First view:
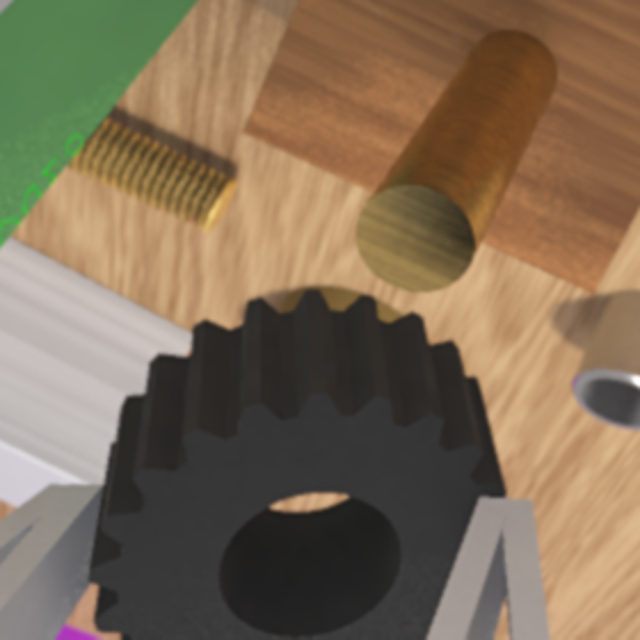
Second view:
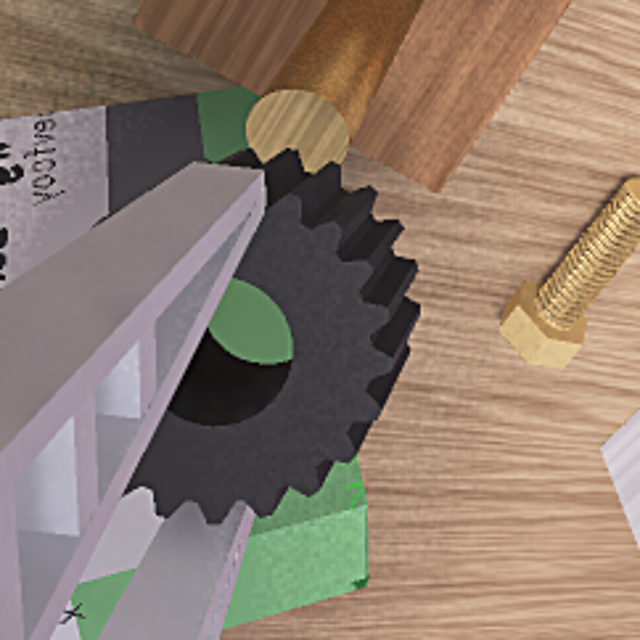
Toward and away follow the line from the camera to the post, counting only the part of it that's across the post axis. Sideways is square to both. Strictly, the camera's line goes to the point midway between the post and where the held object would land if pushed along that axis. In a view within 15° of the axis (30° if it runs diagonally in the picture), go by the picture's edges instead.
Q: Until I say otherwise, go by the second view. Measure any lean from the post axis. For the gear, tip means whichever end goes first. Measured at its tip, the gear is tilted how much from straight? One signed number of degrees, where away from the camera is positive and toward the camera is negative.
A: +19°
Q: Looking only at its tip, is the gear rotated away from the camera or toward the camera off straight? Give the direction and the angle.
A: Away from the camera, 19°
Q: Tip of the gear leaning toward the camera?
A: No
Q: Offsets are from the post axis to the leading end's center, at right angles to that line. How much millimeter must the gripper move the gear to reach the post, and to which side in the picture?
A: 6.0 mm to the left
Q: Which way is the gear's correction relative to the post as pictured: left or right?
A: Left
